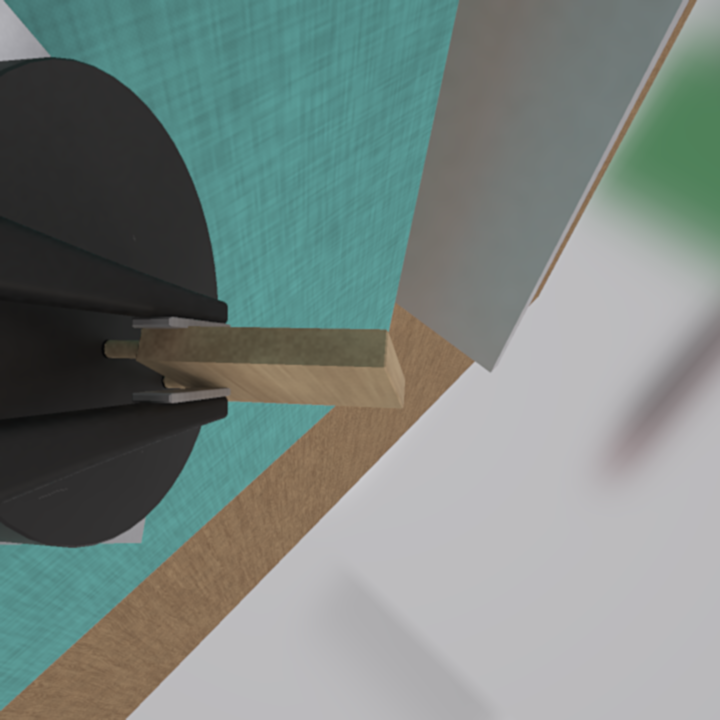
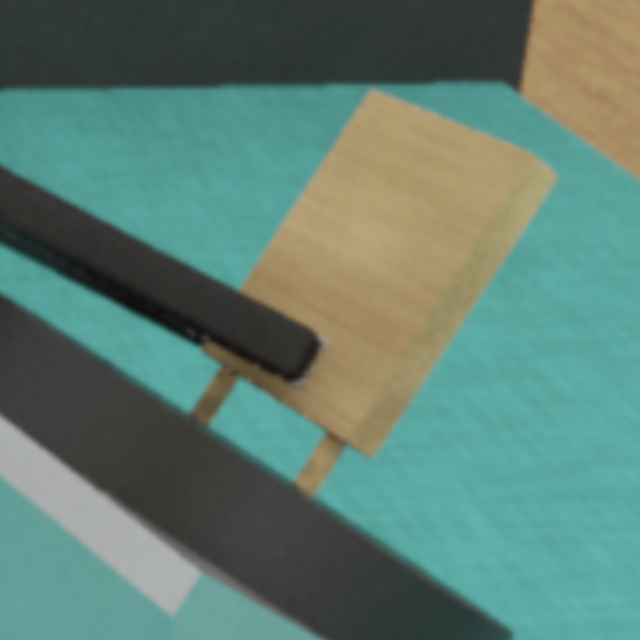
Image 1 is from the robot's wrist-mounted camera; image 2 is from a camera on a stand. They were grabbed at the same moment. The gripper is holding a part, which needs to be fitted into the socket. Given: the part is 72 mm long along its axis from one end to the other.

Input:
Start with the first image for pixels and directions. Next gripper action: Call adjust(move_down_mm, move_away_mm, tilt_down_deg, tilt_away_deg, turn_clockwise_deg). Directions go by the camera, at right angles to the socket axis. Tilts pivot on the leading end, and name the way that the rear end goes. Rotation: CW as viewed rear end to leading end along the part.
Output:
adjust(0.0, -0.1, 0, 0, 0)
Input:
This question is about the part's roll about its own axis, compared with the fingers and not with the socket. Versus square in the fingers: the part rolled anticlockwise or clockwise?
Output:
clockwise
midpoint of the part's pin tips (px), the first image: (139, 366)
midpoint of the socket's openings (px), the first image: (139, 366)
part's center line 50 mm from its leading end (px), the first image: (312, 371)
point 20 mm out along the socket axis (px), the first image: (205, 367)
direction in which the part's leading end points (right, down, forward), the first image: [-0.98, -0.03, 0.18]
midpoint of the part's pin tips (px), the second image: (248, 455)
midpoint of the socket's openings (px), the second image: (247, 456)
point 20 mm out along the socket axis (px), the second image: (306, 366)
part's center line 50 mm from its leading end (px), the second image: (395, 231)
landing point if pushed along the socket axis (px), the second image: (247, 456)
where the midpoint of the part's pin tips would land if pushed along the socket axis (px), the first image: (139, 366)
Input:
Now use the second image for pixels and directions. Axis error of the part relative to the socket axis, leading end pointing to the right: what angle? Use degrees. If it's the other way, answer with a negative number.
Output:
0
